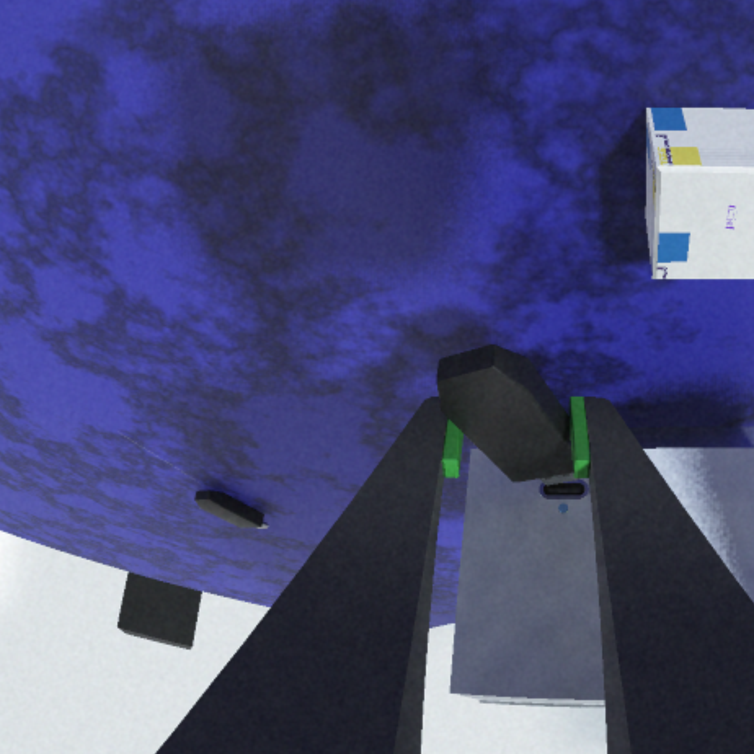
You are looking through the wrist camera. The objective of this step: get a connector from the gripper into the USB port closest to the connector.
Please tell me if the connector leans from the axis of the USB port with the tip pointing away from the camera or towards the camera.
towards
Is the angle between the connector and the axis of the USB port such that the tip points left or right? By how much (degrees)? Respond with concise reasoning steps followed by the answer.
Tip at [562, 477]
30 mm back along its center line: [495, 398]
If it were straight, that would be at [551, 400]
The difference has a component of 55.8 px left
At about 6.45 px/mm, that's 55.8 / 6.45 = 8.7 mm
Its tail end leans asin(8.7 / 30) = 17° that way, so its tip points right
Answer: 17° right
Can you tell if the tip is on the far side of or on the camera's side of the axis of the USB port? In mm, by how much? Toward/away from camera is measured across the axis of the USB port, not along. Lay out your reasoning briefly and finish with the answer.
Tip at [562, 477], USB port at [564, 489]
Gap along the axis ≈ 6.2 mm
Pushed straight in, it lands at [564, 489]
Its miss has a component of 0.0 px away from the camera
Scale that way ≈ 4.5 px/mm
Offset = 0.0 / 4.5 = 0.0 mm
Answer: 0.0 mm
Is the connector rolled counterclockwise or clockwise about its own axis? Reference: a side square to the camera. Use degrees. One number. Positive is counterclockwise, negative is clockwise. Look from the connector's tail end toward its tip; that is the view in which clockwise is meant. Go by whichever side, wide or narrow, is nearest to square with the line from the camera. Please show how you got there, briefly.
Across its tip, its midline runs from [543, 480] to [582, 474]
Square to the camera, that would run from [547, 491] to [578, 464]
So it's rolled about 35° clockwise
Answer: -35
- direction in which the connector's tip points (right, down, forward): [0.40, 0.47, 0.78]
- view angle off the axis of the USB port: 22°
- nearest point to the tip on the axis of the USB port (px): [562, 477]
